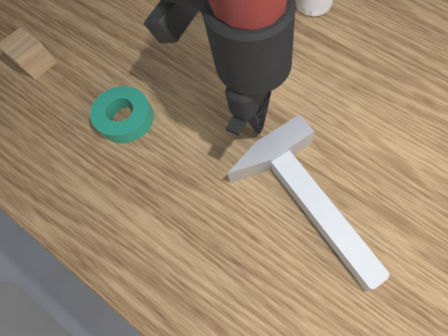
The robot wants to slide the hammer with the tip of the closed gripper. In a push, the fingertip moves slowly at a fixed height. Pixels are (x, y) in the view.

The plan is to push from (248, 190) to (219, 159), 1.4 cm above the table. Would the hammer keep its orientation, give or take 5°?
No.
